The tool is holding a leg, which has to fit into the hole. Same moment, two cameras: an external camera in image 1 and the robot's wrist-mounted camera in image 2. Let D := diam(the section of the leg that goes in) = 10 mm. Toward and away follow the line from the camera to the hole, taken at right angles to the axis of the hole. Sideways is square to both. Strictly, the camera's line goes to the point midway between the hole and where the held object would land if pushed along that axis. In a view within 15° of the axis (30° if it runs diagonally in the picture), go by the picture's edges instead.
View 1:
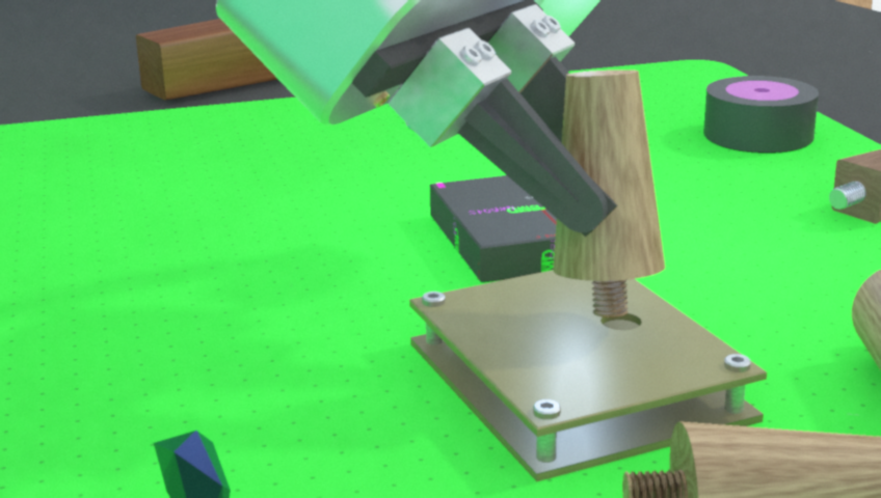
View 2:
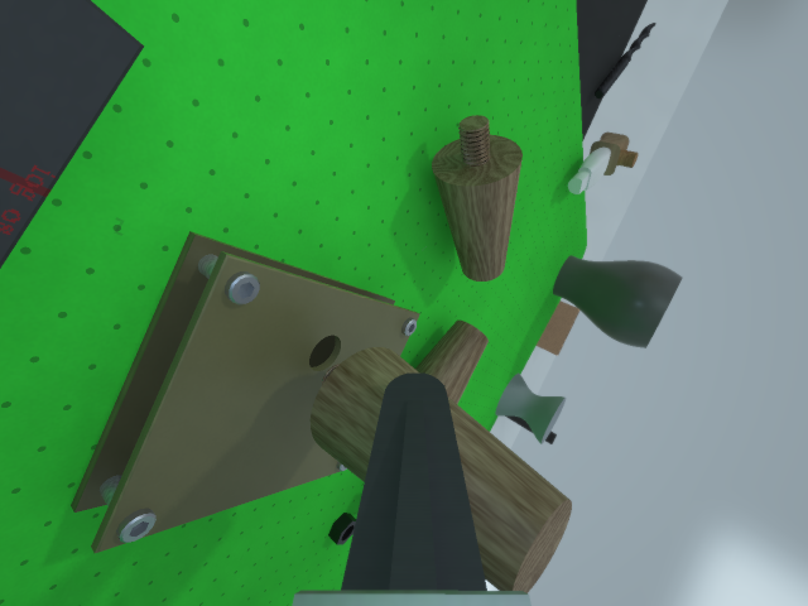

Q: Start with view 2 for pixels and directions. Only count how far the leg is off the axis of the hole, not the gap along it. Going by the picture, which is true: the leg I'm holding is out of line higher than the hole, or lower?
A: lower

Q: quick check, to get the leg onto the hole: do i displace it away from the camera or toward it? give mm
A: toward the camera, 5 mm

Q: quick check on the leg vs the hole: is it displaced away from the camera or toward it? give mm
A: away from the camera, 5 mm

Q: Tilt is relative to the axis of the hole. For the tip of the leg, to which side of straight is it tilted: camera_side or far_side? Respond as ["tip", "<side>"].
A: ["tip", "far_side"]

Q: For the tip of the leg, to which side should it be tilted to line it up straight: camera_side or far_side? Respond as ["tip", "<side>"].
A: ["tip", "camera_side"]
